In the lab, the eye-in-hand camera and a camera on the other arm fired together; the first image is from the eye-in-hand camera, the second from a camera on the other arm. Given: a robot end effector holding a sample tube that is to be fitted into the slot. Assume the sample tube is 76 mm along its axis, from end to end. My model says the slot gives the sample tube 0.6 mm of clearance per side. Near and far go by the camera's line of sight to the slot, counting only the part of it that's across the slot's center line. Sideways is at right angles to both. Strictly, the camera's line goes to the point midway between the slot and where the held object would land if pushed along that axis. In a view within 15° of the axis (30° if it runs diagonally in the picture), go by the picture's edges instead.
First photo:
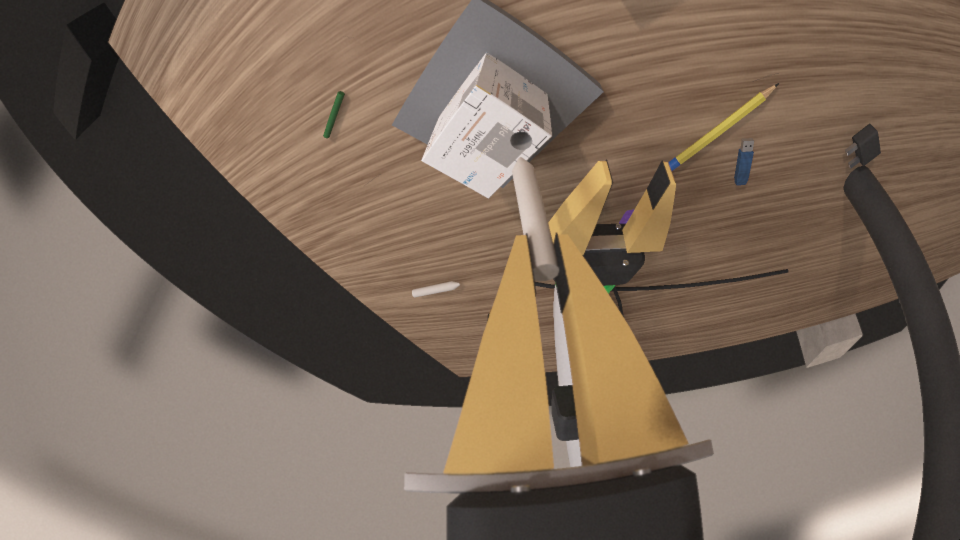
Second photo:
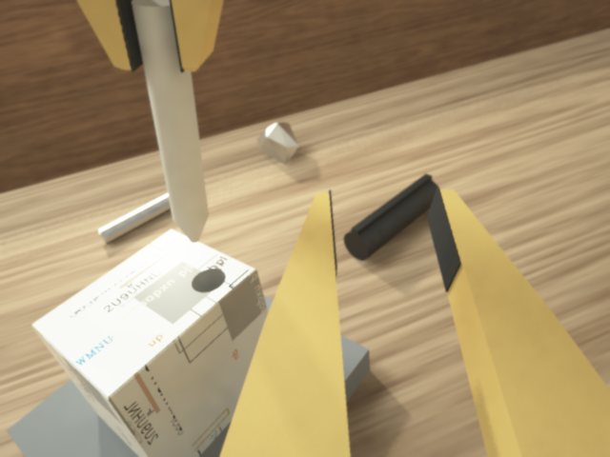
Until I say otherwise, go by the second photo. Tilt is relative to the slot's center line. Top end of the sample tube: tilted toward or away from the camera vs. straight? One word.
toward
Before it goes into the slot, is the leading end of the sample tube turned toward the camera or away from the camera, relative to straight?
away
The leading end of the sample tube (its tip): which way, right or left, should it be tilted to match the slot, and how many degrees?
Right, 8°
